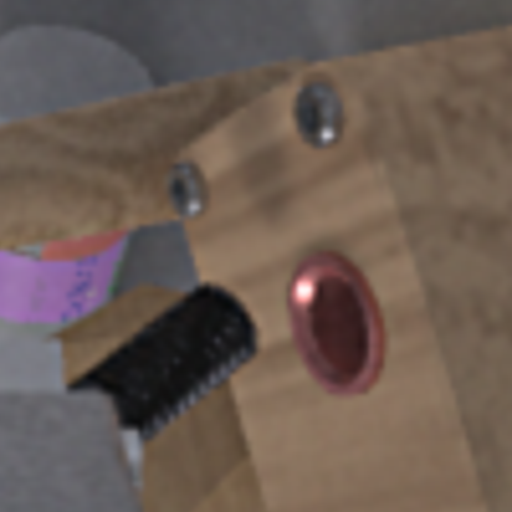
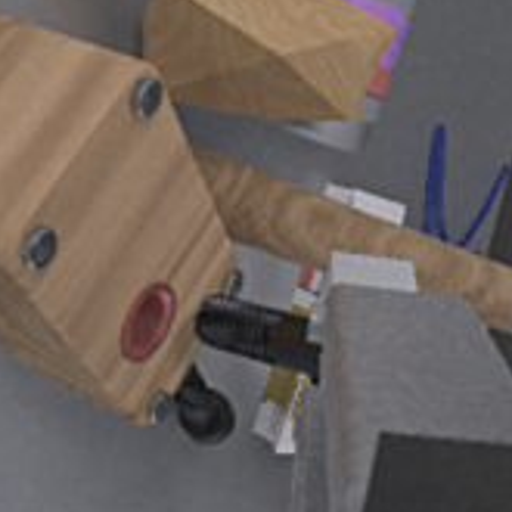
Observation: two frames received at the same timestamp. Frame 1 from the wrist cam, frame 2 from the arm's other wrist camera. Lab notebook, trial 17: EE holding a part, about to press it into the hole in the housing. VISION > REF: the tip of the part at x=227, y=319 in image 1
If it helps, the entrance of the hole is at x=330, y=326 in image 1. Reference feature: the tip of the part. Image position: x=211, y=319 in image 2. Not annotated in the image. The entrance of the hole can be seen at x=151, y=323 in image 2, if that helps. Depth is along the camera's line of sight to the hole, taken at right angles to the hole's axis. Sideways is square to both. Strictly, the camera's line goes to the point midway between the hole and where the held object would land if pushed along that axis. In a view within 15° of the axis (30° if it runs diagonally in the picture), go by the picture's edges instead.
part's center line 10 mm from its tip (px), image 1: x=161, y=371
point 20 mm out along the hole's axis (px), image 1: x=168, y=371
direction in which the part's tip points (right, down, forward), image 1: [0.74, -0.45, 0.49]
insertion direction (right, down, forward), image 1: [0.90, -0.14, 0.42]
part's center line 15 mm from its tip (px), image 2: x=272, y=336
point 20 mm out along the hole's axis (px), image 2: x=246, y=366
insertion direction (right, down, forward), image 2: [-0.89, -0.27, 0.36]
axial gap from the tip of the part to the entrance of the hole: 7.9 mm
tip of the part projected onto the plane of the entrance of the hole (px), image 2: x=175, y=303
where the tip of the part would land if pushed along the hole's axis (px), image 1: x=288, y=303

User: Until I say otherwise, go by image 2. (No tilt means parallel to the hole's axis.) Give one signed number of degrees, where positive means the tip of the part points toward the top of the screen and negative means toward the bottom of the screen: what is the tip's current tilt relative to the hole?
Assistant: -5

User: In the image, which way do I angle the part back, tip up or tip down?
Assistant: Tip up

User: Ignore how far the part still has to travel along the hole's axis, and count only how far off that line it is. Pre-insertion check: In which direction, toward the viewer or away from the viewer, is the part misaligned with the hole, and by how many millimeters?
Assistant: Away from the viewer, 5.7 mm

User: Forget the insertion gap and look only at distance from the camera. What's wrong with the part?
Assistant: Too far from the camera.

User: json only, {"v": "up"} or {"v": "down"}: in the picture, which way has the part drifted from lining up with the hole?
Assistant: {"v": "up"}

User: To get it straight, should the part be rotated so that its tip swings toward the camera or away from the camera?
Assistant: Toward the camera

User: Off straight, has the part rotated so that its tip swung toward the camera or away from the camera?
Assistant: Away from the camera
